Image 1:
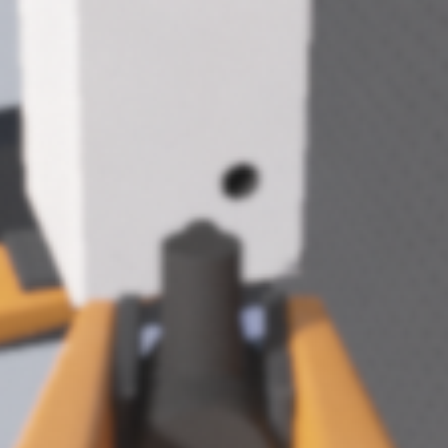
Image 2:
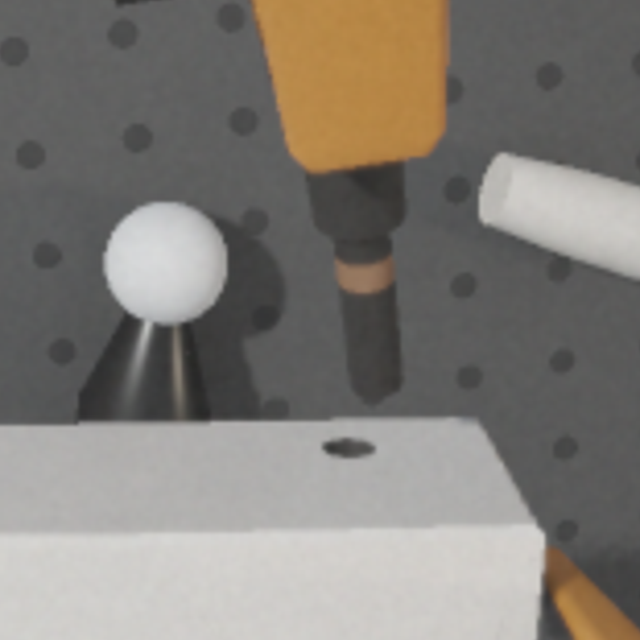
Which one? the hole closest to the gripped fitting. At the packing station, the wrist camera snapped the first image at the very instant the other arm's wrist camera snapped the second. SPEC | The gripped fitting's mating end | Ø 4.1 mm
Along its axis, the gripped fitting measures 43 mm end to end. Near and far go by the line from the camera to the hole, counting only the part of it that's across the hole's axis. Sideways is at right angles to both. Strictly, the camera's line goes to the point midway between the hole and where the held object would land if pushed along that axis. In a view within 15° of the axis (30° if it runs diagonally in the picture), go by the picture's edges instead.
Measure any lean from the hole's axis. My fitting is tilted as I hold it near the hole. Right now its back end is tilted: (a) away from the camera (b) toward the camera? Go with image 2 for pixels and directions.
b
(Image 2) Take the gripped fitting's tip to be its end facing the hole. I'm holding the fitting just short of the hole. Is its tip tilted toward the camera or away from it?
Away from the camera.
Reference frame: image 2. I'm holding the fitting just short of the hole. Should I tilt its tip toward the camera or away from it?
Toward the camera.
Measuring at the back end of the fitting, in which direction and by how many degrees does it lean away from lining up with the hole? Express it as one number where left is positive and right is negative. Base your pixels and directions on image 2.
+6°
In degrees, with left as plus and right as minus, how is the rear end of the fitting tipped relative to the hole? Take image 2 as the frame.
+6°
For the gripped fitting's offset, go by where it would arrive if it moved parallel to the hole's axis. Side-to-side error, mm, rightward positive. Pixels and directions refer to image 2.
2.0 mm
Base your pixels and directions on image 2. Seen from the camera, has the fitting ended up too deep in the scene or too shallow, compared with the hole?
Too shallow
